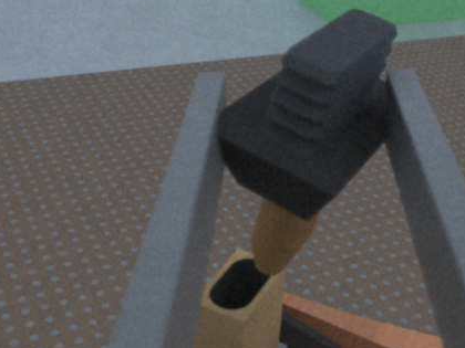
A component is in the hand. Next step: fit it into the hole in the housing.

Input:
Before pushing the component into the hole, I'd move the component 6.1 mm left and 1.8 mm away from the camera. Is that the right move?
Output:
Not yet. Tilt the component's tail end 10° left and 5° away from the camera, pivoting on its tip. Roll it 3° counterclockwise, as seen from its tail end. Then make that move, and push it straight in.
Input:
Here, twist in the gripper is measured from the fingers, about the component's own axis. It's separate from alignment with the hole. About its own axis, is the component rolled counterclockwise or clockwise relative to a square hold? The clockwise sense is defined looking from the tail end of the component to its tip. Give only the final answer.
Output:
clockwise
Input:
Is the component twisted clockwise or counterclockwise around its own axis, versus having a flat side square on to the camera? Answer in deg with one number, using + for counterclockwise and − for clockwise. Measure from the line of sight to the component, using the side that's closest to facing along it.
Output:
-16
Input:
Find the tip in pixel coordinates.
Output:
[275, 258]
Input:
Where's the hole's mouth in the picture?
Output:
[241, 282]
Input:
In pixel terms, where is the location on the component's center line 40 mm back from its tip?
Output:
[333, 76]
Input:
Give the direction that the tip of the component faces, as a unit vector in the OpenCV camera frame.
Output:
[-0.24, 0.86, 0.45]
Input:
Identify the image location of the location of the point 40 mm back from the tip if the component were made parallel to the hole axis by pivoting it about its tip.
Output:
[293, 62]
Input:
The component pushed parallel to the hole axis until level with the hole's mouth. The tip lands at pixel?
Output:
[272, 291]
